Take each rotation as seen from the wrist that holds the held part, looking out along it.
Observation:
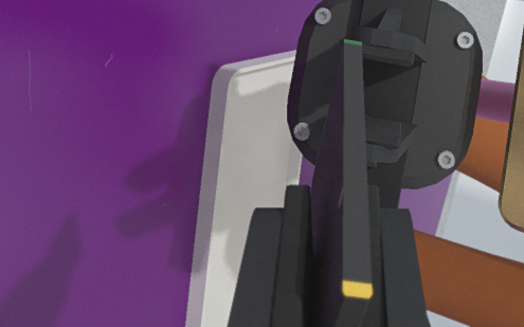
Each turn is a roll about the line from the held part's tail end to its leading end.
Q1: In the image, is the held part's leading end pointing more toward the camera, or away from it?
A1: away
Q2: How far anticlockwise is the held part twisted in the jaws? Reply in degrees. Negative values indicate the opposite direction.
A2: -11
